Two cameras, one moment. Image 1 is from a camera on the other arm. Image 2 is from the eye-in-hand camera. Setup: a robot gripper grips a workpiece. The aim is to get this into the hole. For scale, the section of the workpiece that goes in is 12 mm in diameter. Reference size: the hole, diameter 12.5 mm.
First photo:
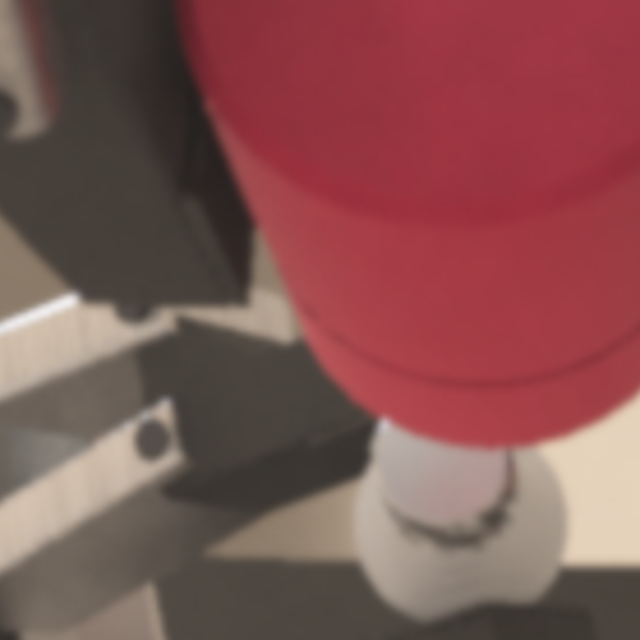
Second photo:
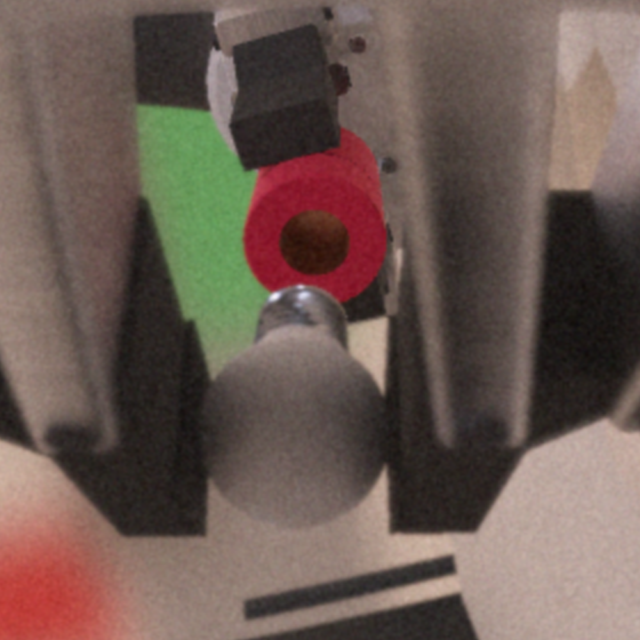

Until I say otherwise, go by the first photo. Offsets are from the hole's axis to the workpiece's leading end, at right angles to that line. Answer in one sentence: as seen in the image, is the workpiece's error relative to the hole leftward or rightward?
Its error is leftward.

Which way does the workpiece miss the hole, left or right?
left
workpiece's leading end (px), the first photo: [441, 456]
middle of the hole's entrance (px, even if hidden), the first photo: [495, 250]
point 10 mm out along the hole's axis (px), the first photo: [502, 304]
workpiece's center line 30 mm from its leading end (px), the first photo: [464, 534]
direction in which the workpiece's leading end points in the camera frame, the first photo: [0.01, -0.47, -0.88]
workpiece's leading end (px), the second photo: [302, 324]
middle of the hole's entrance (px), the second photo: [314, 243]
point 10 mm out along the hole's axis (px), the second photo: [313, 265]
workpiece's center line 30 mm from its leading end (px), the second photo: [292, 459]
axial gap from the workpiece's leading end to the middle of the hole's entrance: 44.4 mm
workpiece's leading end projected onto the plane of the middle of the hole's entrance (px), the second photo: [311, 207]
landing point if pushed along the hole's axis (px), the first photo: [388, 269]
